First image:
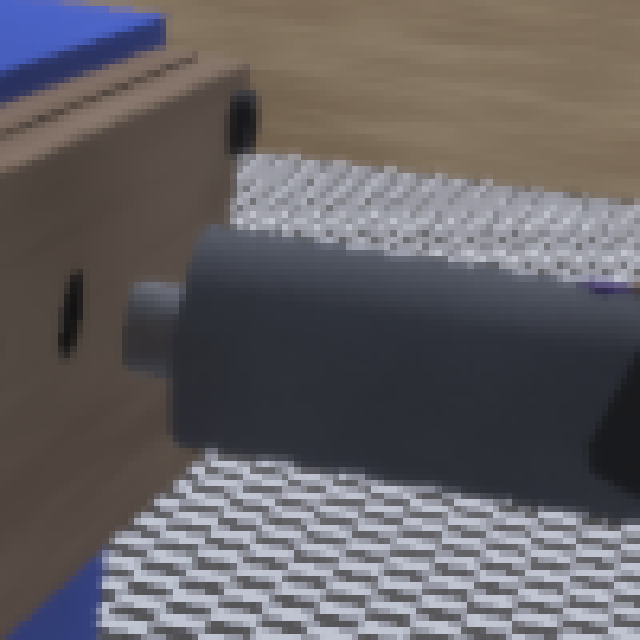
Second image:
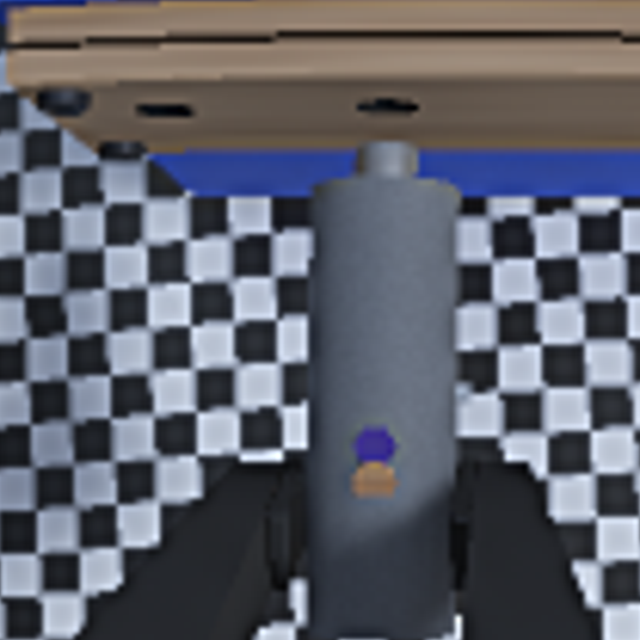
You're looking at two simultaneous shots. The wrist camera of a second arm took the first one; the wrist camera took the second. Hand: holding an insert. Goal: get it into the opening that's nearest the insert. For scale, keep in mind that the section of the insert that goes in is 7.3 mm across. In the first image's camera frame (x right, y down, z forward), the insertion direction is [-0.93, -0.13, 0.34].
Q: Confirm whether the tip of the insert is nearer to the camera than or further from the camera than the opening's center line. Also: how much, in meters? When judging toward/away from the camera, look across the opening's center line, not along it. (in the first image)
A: 0.0000 m
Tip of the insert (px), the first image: (132, 325)
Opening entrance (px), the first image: (71, 315)
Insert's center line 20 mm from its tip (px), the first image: (385, 366)
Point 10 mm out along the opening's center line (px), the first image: (195, 335)
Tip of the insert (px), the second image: (386, 147)
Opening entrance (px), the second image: (387, 107)
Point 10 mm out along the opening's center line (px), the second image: (385, 189)
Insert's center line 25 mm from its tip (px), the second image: (382, 357)
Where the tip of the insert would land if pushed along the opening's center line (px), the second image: (387, 107)
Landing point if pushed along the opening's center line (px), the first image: (71, 315)
